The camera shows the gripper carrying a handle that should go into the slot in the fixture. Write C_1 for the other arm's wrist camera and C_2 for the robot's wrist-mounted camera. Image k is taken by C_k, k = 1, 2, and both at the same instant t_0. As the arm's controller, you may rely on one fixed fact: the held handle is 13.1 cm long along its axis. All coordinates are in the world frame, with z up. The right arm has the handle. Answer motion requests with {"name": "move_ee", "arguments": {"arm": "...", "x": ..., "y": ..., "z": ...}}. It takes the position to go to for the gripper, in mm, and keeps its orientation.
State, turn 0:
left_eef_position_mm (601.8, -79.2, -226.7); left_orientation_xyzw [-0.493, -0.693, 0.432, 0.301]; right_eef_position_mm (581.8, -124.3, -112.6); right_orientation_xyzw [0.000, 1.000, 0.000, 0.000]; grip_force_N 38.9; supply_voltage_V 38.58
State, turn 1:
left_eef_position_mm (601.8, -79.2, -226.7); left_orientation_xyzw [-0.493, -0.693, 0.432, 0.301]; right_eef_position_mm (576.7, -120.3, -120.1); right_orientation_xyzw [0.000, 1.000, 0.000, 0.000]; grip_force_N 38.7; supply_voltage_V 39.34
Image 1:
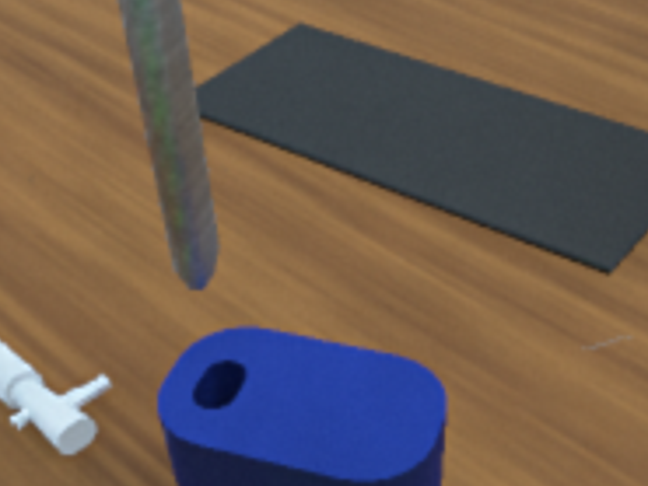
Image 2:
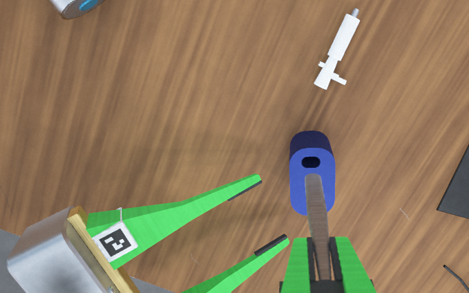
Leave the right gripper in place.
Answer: {"name": "move_ee", "arguments": {"arm": "right", "x": 576.7, "y": -120.3, "z": -120.1}}
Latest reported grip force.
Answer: 38.7 N
